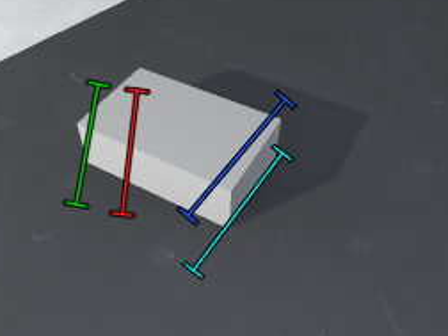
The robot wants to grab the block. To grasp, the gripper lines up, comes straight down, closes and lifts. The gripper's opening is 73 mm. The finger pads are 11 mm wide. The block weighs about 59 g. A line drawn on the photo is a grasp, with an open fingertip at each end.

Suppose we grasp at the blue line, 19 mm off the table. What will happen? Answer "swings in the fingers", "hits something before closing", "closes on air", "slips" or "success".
success
